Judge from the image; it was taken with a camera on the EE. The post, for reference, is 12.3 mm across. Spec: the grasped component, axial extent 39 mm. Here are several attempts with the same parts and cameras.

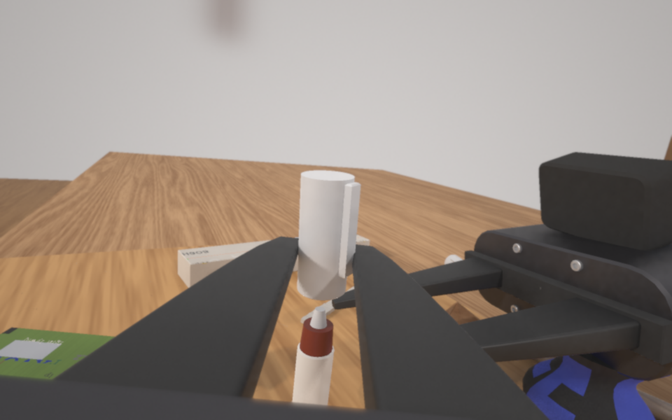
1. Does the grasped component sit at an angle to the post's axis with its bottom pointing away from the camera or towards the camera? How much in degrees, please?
3.7 degrees away
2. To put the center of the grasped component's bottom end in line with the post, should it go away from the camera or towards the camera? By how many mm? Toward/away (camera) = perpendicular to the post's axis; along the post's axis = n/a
4.4 mm away
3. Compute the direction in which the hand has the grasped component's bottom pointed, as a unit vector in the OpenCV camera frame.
[-0.06, 0.95, 0.29]

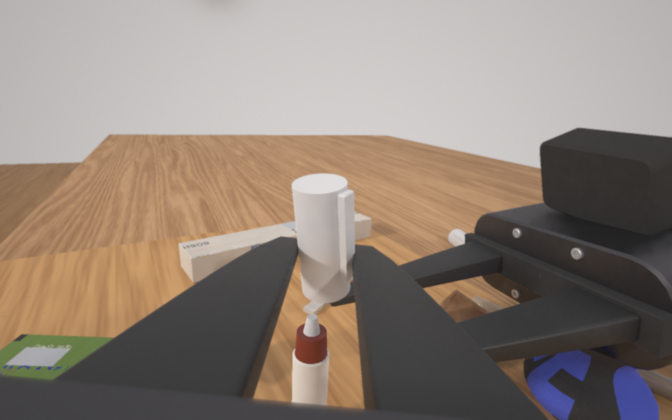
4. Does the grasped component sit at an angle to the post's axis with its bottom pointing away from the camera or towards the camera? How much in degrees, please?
7.9 degrees away
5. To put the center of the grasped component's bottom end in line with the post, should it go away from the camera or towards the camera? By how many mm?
0.3 mm towards
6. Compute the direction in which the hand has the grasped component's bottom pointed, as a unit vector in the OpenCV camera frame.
[0.04, 0.89, 0.45]
